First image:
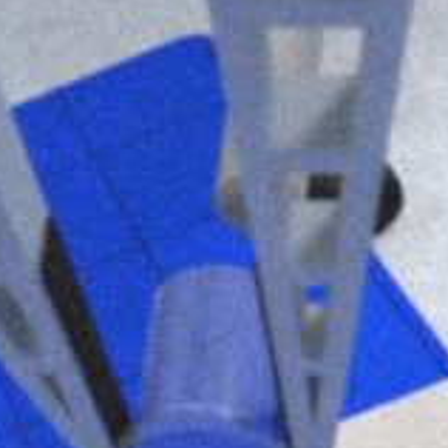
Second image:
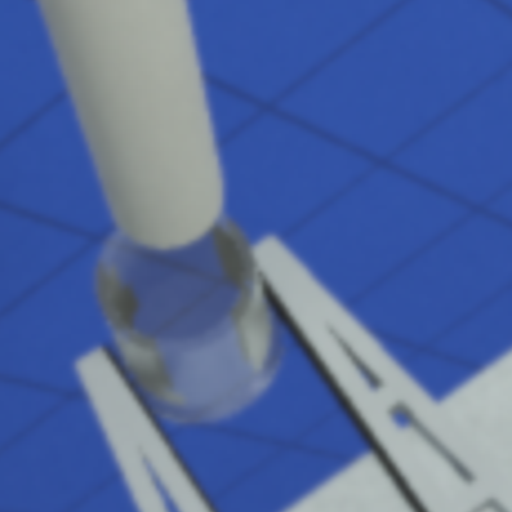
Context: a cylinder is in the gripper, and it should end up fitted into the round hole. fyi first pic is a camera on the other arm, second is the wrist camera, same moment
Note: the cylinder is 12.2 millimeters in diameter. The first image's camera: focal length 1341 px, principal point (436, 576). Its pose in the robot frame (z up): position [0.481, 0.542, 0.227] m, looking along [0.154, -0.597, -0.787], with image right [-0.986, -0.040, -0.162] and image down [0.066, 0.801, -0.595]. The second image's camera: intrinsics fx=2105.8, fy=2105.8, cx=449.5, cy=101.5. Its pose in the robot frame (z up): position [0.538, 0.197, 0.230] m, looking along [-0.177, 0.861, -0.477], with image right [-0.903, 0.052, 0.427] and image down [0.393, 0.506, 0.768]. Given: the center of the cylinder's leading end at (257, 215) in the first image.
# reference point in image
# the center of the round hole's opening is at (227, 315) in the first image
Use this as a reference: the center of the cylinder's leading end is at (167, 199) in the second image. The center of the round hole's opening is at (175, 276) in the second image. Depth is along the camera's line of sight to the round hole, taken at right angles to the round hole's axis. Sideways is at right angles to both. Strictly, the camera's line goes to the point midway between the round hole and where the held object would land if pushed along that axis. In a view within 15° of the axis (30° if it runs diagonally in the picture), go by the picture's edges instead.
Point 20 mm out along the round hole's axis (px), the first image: (241, 200)
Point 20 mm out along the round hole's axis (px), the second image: (153, 213)
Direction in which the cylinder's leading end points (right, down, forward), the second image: [-0.02, 0.41, 0.91]
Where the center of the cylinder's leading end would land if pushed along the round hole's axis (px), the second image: (186, 258)
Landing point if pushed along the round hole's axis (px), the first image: (245, 322)
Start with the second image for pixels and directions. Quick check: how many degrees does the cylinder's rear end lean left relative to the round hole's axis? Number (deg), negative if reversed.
-1
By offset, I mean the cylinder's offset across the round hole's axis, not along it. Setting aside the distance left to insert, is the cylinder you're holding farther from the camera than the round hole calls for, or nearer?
Farther
